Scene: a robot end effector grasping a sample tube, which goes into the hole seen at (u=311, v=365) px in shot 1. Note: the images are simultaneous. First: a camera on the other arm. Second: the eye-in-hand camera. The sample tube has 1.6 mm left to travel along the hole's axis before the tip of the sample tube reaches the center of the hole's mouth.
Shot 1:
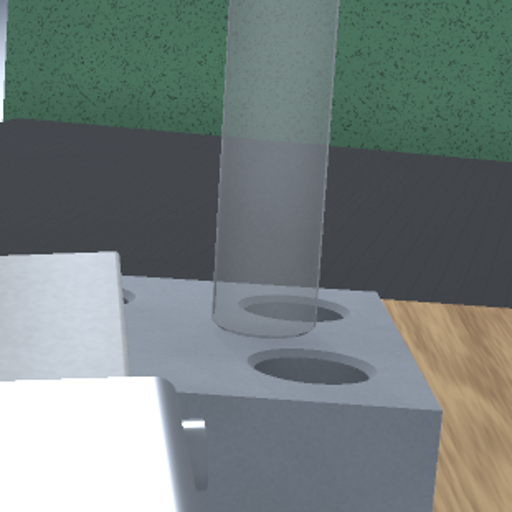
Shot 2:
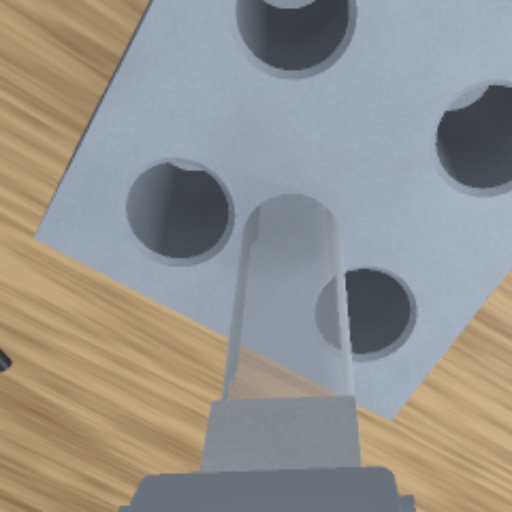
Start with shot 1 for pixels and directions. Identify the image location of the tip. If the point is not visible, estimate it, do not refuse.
(263, 325)
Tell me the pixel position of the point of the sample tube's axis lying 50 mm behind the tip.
(278, 95)
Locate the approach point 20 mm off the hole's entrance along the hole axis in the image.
(320, 268)
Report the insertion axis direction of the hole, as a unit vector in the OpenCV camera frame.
[-0.05, 0.98, 0.20]
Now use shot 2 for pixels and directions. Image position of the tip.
(291, 239)
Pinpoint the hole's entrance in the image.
(177, 214)
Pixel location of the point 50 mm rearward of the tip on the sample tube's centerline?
(289, 343)
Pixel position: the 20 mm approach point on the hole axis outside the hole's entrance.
(169, 252)
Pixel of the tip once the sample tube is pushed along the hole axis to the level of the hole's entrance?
(291, 237)
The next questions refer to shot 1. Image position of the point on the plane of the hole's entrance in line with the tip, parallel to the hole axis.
(262, 332)
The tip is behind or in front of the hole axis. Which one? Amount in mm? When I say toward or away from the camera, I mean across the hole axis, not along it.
behind, 24.0 mm
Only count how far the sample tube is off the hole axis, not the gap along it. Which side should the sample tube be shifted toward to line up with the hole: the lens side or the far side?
the lens side
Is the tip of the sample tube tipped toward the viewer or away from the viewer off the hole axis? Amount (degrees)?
away, 2.2°
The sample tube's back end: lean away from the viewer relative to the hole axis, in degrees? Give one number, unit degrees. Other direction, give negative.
-2.2
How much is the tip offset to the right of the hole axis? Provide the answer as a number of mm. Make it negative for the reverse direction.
-10.6
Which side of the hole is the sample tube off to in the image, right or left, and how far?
Left, 10.6 mm
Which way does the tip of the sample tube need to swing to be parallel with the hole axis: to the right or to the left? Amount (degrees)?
left, 0.7°
